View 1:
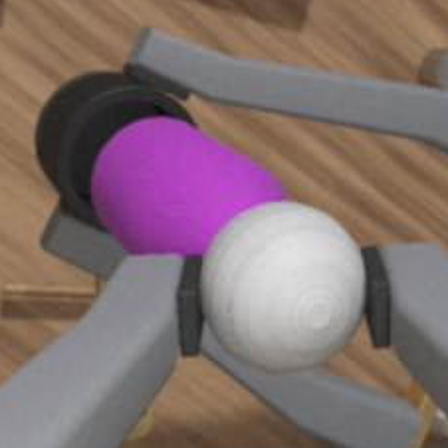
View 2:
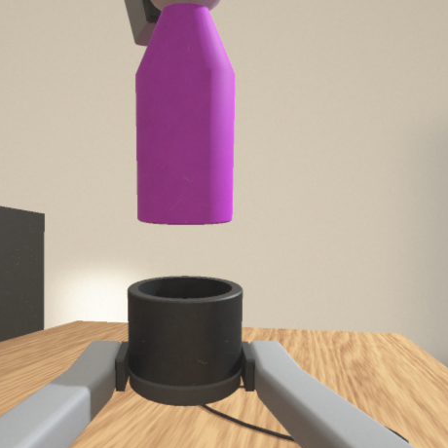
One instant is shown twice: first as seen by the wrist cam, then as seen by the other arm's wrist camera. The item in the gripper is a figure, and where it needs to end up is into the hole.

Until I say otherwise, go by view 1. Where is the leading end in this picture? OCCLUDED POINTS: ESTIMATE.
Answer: (156, 182)
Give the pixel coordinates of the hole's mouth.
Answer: (132, 161)
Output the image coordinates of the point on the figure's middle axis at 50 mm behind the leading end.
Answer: (248, 257)
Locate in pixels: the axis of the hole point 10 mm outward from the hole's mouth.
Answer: (144, 171)
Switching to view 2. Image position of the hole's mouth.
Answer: (185, 287)
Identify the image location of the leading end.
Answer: (184, 220)
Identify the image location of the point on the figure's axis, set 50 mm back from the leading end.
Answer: (185, 24)
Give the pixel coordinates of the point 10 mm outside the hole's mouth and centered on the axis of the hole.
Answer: (185, 251)
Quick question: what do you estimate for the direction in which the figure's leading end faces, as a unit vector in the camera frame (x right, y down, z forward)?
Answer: [0.00, 0.98, 0.18]
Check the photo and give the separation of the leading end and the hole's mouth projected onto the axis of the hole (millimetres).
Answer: 18.8 mm
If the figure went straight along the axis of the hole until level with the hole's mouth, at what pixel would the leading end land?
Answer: (184, 287)
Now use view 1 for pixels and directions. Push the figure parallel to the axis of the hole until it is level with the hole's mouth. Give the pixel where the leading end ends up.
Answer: (132, 161)
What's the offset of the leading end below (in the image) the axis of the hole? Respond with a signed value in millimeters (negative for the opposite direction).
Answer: +0.1
